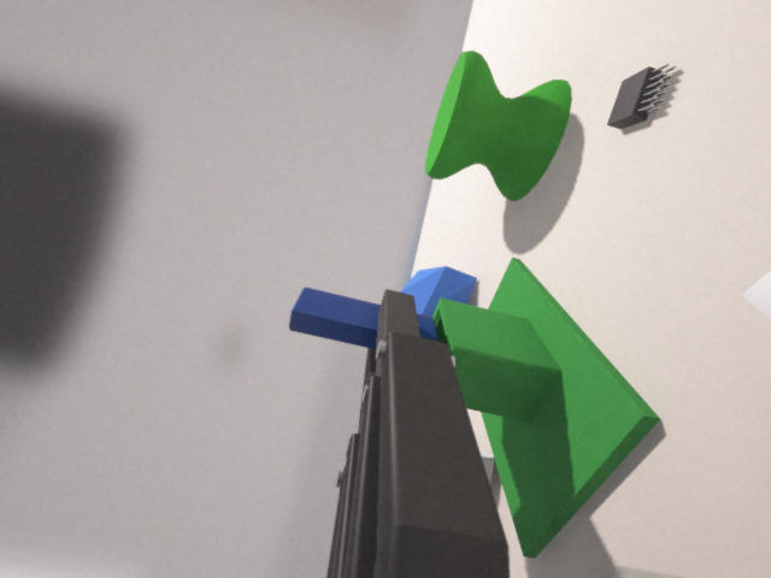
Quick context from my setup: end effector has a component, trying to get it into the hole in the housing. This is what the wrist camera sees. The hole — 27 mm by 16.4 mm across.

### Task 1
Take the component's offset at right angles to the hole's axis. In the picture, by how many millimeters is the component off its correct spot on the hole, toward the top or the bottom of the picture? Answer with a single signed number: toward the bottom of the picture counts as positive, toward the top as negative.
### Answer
-2.6 mm
